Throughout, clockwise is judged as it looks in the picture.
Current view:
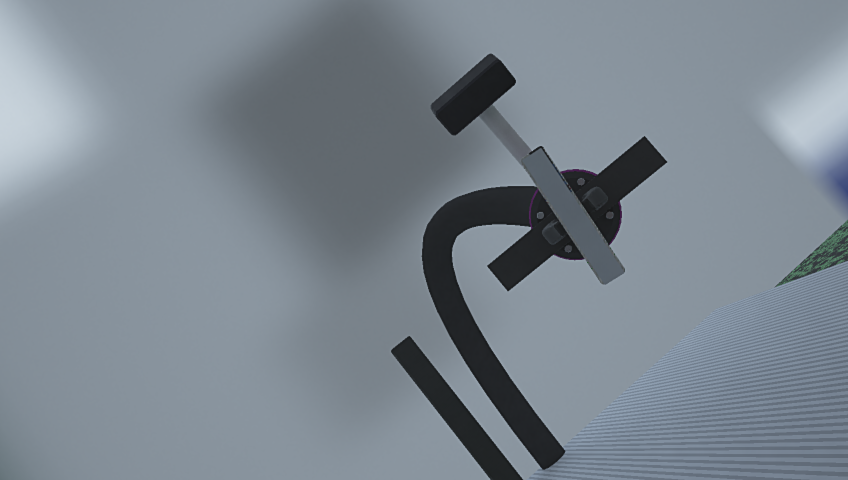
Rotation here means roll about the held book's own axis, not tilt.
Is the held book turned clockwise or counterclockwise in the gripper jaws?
clockwise
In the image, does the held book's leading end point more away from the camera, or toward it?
toward
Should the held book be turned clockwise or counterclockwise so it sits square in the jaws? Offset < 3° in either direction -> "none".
counterclockwise
